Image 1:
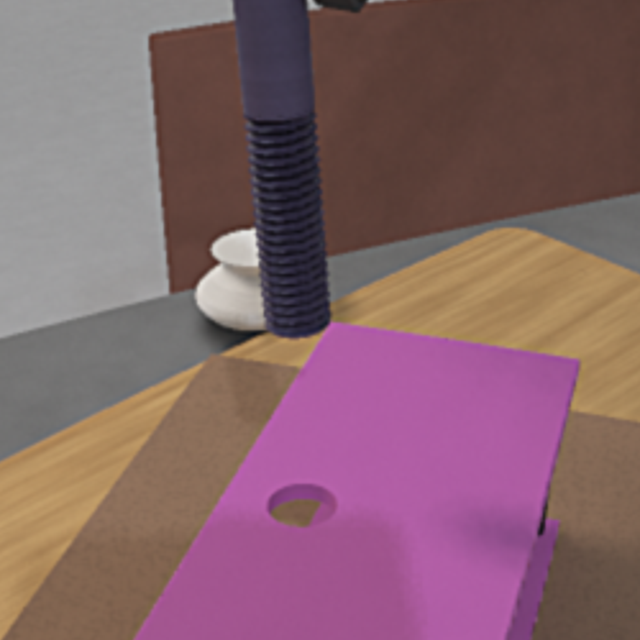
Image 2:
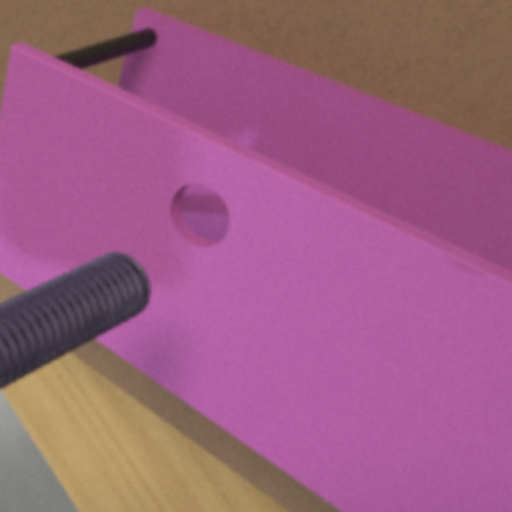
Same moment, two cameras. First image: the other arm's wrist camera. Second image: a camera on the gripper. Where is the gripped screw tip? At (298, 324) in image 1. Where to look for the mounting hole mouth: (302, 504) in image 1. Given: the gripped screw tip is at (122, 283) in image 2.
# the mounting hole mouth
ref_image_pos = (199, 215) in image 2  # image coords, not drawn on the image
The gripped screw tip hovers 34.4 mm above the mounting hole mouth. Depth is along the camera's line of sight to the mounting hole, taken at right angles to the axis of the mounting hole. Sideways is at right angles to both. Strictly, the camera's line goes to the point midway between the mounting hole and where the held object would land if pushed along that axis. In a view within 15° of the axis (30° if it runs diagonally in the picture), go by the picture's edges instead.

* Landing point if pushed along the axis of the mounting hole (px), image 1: (302, 481)

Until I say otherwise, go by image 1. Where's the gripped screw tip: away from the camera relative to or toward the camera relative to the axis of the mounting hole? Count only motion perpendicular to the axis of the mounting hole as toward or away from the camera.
Away
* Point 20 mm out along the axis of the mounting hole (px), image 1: (299, 415)

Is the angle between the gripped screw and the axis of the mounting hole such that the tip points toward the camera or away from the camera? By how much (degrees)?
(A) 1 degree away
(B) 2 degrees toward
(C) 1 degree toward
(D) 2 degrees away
B

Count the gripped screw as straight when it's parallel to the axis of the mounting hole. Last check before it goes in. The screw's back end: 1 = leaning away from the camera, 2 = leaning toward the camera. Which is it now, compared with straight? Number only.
1
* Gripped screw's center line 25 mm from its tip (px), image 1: (286, 191)
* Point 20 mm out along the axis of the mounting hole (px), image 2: (137, 247)
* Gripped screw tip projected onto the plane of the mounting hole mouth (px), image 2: (233, 223)
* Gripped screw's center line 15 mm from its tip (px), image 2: (67, 311)

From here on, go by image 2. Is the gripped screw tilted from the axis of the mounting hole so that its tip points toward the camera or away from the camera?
Away
